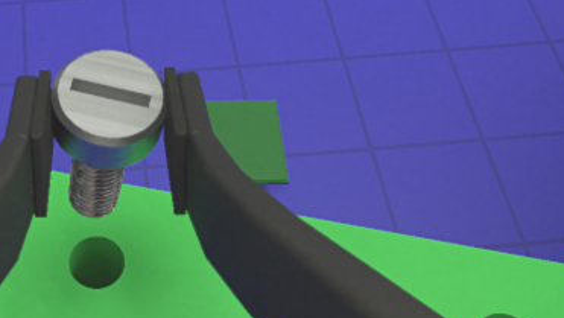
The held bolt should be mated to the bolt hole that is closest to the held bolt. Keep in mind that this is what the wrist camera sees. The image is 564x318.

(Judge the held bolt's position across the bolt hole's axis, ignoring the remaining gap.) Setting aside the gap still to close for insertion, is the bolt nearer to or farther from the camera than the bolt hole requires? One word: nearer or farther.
farther

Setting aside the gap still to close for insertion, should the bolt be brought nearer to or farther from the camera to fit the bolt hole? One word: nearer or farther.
nearer

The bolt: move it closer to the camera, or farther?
Closer

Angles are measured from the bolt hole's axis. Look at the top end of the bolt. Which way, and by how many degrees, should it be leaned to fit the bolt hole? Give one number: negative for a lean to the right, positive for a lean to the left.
+6°
